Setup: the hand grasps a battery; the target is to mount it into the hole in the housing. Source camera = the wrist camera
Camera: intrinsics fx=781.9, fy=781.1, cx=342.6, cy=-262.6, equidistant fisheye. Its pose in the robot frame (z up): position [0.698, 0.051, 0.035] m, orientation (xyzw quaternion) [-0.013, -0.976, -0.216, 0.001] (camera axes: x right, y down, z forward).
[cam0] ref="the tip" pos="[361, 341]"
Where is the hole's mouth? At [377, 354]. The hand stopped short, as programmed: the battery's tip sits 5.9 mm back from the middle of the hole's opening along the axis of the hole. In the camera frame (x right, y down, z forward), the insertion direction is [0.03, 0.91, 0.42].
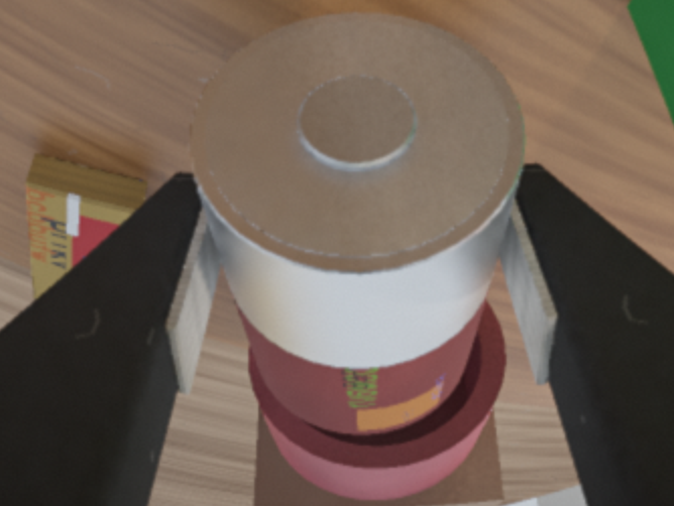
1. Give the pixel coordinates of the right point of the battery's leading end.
[468, 337]
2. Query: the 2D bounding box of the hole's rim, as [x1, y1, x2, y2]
[272, 269, 481, 445]
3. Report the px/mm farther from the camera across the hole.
5.3
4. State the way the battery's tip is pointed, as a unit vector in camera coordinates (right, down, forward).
[0.03, 0.91, 0.42]
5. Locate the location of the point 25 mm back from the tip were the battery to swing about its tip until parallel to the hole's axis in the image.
[360, 277]
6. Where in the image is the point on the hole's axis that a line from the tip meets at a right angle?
[377, 342]
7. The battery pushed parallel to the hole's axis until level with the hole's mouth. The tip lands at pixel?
[362, 352]
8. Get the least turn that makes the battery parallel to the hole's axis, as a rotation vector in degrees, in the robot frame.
[0, 0, 0]
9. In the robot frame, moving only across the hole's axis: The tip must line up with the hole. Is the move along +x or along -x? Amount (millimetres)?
2.4 mm -x
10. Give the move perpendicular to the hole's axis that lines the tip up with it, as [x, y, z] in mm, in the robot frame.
[-2.4, 0.0, 0.3]
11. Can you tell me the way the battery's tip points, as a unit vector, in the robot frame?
[0.00, 1.00, 0.00]
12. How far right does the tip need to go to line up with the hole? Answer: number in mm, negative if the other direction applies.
2.4
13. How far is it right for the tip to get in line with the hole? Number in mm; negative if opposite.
2.4
